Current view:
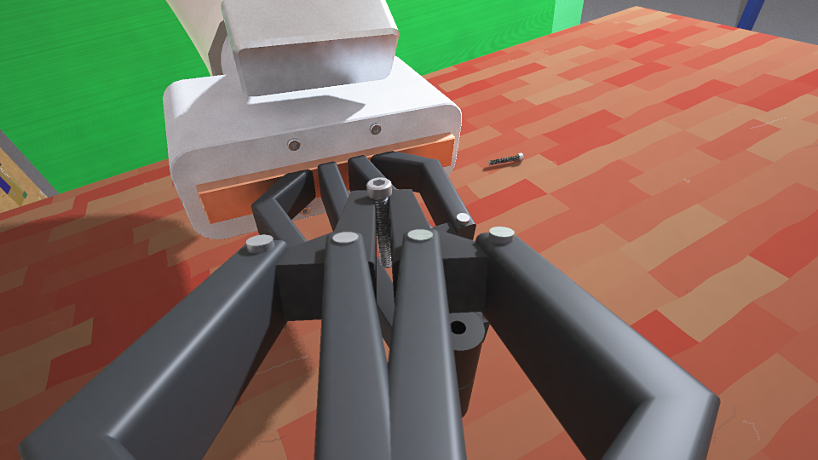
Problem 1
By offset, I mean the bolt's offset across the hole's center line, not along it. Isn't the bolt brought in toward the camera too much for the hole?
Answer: No
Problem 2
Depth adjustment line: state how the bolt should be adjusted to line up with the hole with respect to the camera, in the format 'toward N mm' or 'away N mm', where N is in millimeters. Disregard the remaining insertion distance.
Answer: toward 18.5 mm
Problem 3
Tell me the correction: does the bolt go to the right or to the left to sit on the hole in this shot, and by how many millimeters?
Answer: To the right, 19.9 millimeters
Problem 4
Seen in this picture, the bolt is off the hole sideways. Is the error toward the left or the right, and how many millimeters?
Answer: Toward the left, 19.9 mm
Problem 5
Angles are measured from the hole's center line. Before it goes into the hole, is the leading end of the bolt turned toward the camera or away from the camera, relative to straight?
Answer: toward
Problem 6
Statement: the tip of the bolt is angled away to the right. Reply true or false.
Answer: true
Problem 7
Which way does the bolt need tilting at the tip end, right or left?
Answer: Left
